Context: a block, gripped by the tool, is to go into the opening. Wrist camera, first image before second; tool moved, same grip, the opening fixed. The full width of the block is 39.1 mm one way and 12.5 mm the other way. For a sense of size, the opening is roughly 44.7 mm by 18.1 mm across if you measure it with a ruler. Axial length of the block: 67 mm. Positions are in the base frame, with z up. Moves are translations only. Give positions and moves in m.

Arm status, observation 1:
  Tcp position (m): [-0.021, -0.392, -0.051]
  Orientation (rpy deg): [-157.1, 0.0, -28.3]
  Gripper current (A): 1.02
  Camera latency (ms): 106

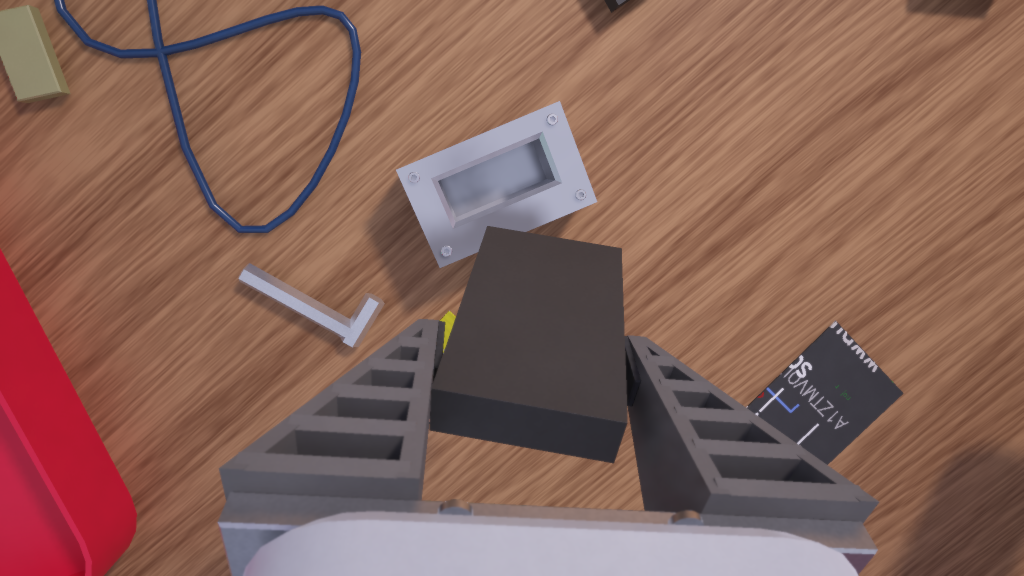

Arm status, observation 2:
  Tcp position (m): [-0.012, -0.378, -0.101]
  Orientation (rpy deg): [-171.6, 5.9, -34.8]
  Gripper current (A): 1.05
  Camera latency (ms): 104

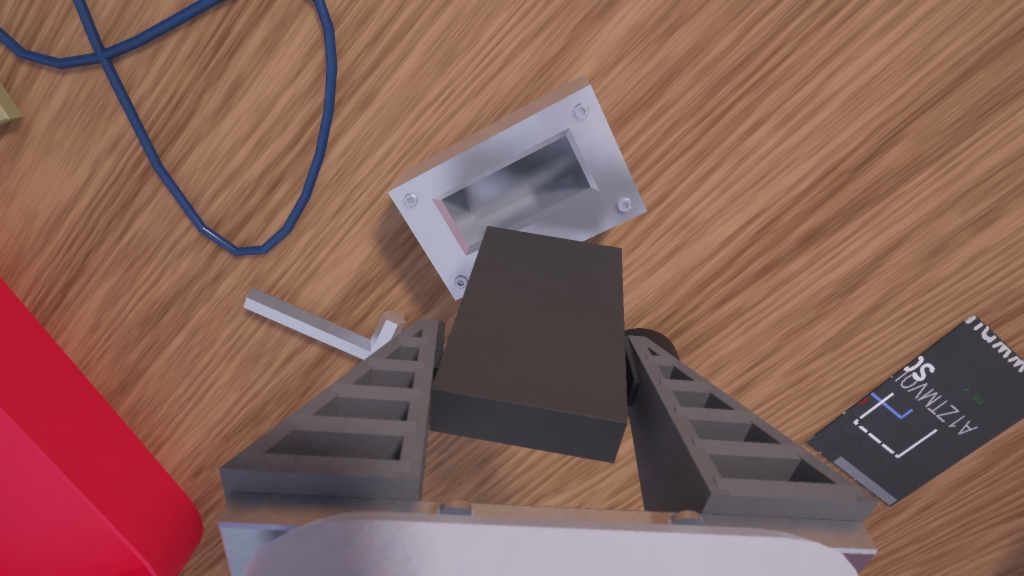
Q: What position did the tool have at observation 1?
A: [-0.021, -0.392, -0.051]

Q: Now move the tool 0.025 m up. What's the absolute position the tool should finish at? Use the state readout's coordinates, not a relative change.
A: [-0.012, -0.378, -0.076]

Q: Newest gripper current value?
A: 1.05 A
